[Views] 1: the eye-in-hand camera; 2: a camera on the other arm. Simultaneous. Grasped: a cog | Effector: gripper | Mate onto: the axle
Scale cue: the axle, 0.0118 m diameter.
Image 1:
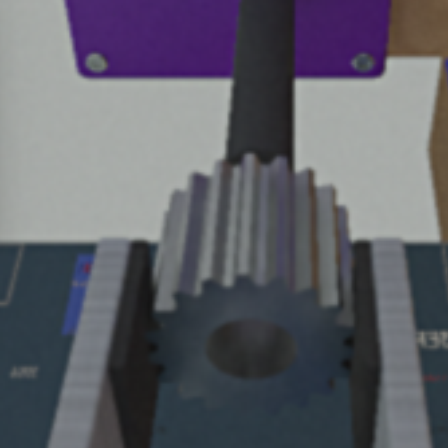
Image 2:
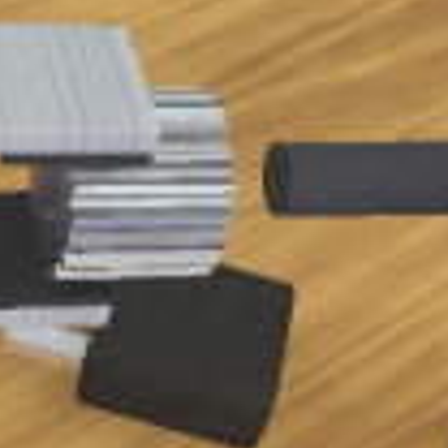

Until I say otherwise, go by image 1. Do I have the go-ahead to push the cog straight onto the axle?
Yes. It's lined up and straight, so guide it straight on.
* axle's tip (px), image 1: (258,178)
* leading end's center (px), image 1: (256,228)
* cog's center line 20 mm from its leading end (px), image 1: (252,328)
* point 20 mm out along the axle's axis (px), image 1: (254,265)
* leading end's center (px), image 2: (202,181)
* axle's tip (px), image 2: (276,180)
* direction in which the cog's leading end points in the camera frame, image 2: [0.97, -0.01, 0.26]
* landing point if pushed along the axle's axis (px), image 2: (276,180)
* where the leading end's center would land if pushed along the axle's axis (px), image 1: (259,178)
